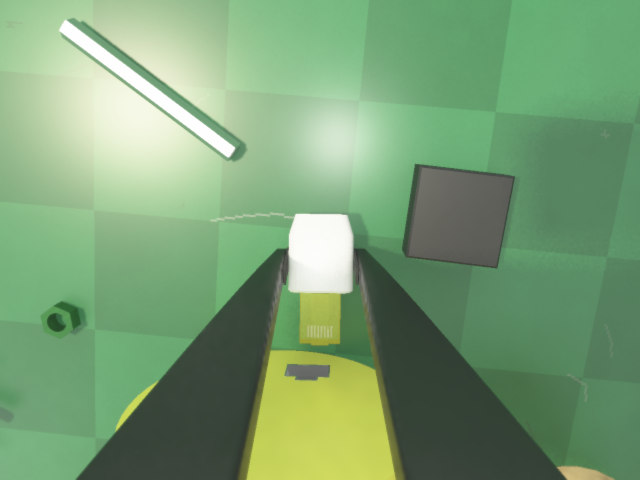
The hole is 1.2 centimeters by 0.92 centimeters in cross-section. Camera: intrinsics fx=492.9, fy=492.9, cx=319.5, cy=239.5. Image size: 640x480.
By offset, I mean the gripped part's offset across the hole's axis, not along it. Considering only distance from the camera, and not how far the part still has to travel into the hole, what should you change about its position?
Move it closer to the camera

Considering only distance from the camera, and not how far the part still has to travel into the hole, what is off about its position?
It is too far from the camera

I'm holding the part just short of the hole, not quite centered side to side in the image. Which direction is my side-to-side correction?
Leftward.

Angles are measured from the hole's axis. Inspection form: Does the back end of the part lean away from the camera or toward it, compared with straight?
The back end leans 10° away from the camera.
